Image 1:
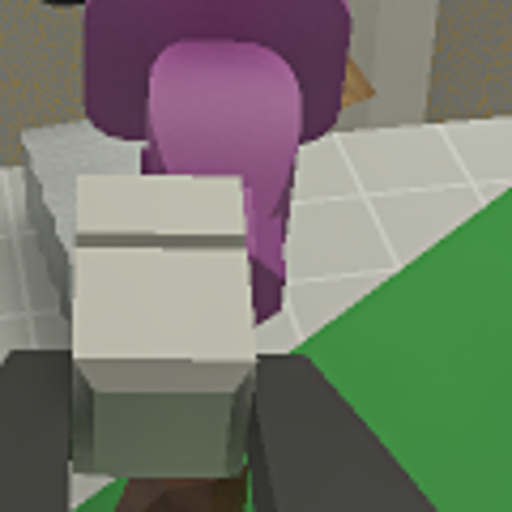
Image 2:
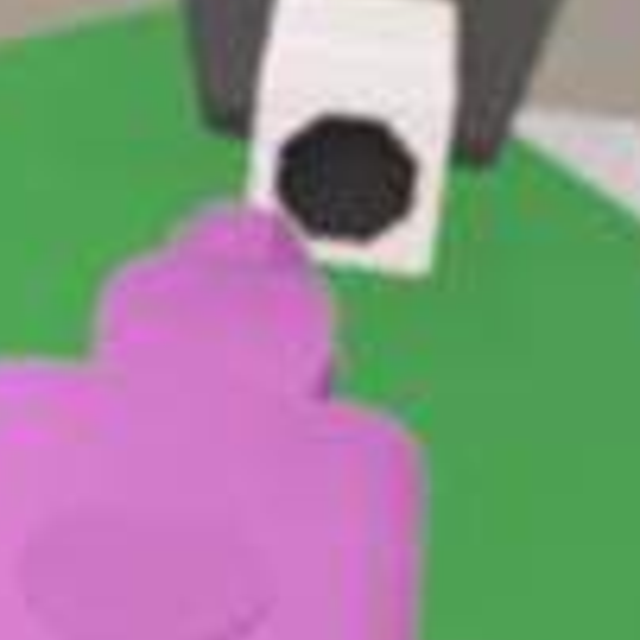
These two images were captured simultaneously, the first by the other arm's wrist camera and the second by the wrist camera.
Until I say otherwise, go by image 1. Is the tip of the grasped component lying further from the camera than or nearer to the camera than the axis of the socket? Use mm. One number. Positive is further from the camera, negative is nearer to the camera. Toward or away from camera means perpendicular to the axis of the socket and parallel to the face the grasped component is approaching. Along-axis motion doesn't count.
+8.9
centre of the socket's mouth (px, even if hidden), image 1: (156, 235)
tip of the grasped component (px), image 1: (228, 295)
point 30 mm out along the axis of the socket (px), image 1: (150, 47)
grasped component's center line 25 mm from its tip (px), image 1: (219, 134)
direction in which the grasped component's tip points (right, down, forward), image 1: [-0.03, 0.73, -0.68]
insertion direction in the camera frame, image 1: [-0.02, 0.73, -0.68]
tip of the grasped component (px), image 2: (241, 263)
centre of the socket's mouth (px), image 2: (346, 179)
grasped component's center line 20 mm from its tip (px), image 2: (211, 393)
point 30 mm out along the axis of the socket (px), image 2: (323, 375)
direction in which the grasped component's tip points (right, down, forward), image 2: [0.19, -0.60, 0.78]
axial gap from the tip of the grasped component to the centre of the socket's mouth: 0.6 mm
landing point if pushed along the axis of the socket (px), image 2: (242, 260)
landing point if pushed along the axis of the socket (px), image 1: (228, 299)

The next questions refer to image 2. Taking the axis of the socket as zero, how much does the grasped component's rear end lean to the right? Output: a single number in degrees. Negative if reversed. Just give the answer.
-1
